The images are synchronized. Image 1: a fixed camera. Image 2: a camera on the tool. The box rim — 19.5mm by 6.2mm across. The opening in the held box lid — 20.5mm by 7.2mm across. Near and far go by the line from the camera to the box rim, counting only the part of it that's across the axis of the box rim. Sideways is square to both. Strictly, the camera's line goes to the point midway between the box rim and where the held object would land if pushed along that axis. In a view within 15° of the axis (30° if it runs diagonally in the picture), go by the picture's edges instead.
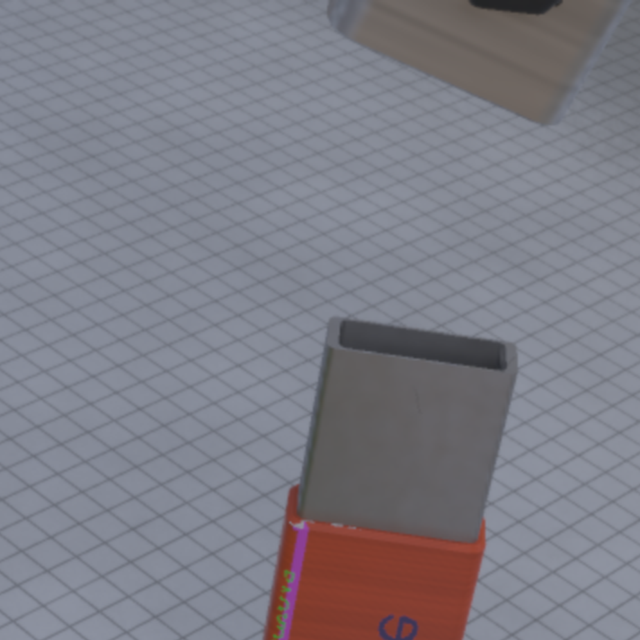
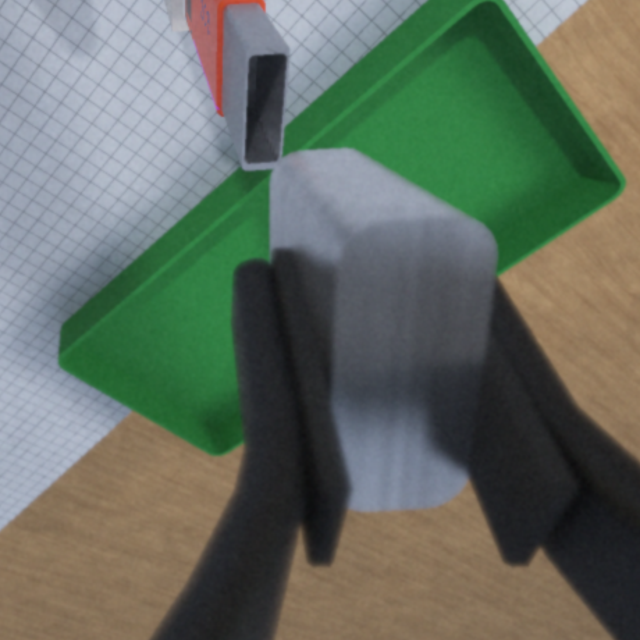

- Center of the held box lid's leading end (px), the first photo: (443, 60)
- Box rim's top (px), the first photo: (422, 345)
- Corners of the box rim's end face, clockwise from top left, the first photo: (329, 315), (516, 342), (518, 375), (327, 347)
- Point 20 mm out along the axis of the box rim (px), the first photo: (459, 172)
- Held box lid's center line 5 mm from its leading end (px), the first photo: (467, 15)
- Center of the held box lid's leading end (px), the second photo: (318, 257)
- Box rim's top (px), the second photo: (264, 111)
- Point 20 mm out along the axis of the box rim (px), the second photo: (297, 178)
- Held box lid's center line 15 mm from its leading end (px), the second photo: (361, 315)
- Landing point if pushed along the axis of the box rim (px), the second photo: (263, 133)
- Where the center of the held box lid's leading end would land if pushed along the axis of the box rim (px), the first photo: (387, 339)

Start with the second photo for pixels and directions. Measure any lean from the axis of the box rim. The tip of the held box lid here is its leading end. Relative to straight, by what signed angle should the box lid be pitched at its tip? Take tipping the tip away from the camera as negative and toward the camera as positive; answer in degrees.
+16°

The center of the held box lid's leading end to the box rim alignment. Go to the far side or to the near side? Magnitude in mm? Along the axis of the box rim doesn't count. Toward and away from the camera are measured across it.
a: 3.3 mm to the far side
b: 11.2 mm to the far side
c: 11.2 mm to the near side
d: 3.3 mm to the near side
d

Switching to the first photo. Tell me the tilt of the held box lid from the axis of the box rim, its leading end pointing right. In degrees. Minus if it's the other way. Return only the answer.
-16

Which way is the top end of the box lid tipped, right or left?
It's tipped right.
